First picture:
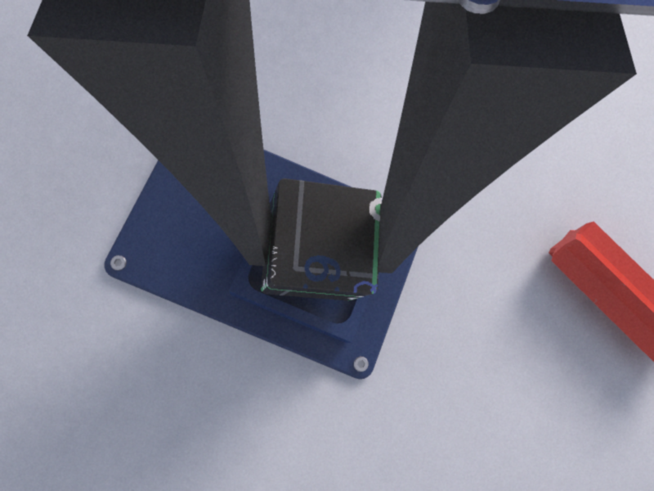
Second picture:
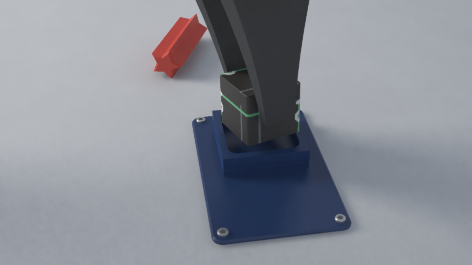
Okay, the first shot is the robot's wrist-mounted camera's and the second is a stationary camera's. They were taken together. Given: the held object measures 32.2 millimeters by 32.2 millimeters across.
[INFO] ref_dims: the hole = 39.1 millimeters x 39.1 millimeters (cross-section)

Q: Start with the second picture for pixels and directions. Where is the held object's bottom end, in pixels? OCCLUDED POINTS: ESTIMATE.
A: (260, 126)
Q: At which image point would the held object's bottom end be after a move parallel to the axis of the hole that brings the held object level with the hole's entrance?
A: (259, 132)
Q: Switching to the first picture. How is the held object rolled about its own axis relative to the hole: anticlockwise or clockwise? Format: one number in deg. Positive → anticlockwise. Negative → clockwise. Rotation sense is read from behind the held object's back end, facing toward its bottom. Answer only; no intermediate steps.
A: 19
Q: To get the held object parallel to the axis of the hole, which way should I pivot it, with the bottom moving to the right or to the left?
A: Right
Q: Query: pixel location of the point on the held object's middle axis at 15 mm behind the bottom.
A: (318, 244)
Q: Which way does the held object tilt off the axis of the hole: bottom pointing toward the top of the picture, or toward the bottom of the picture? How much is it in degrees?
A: Up, 2°
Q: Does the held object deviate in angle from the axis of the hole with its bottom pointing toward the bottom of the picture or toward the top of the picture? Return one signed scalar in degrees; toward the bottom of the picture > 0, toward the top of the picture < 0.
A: -2
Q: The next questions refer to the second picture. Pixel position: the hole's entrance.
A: (258, 129)
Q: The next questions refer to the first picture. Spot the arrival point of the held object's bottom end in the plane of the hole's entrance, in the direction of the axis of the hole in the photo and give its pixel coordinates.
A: (309, 254)
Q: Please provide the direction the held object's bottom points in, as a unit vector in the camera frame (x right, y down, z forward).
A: [-0.22, 0.18, 0.96]
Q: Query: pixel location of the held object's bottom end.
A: (310, 251)
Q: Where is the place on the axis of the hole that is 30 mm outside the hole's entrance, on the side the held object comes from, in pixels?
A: (325, 237)
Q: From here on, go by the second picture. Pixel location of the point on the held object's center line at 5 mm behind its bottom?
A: (259, 118)
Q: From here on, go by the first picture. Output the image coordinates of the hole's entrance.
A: (315, 256)
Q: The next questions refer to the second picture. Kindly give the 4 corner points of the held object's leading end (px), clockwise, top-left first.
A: (220, 121), (270, 108), (300, 131), (248, 147)
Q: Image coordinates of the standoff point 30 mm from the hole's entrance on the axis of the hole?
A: (259, 83)
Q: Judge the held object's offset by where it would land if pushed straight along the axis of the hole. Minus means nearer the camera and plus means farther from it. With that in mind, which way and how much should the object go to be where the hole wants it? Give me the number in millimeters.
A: +2 mm
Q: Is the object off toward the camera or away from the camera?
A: toward the camera
